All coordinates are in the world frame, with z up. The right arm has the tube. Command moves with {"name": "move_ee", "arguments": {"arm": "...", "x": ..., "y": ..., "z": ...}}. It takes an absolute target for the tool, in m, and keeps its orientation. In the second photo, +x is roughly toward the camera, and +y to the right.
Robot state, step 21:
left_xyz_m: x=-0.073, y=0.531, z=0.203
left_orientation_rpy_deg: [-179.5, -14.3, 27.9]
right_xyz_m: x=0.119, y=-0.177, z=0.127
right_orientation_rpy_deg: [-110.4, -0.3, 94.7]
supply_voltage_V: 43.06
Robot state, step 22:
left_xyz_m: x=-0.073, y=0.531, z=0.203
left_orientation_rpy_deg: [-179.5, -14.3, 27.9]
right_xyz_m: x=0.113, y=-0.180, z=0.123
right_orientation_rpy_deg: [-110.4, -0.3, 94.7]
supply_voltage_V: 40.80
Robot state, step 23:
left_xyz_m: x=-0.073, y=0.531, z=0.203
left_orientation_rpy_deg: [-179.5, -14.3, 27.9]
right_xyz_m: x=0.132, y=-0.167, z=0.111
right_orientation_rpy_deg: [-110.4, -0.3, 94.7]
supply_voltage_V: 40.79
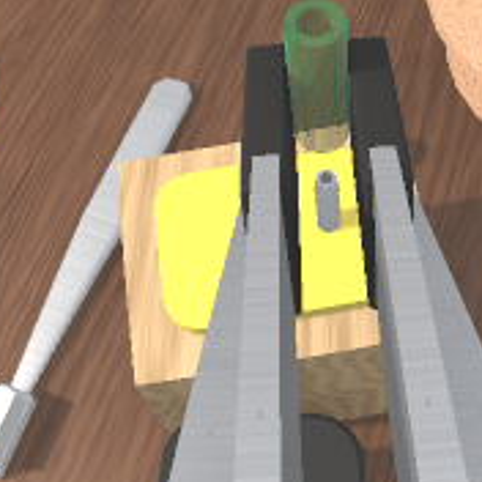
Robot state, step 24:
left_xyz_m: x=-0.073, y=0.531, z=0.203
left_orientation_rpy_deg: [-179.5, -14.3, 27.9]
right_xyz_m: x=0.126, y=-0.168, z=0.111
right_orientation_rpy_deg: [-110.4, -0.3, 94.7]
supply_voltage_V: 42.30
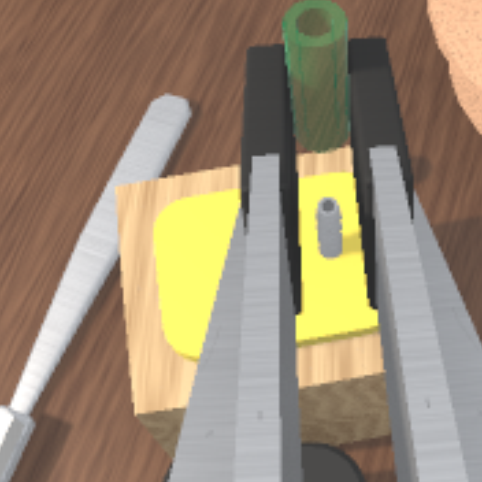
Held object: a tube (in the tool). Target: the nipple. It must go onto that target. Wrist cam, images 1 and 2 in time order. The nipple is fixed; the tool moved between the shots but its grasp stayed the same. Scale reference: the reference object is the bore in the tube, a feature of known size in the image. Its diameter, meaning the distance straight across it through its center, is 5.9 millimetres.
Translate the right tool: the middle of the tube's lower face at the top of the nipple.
{"name": "move_ee", "arguments": {"arm": "right", "x": 0.127, "y": -0.168, "z": 0.086}}
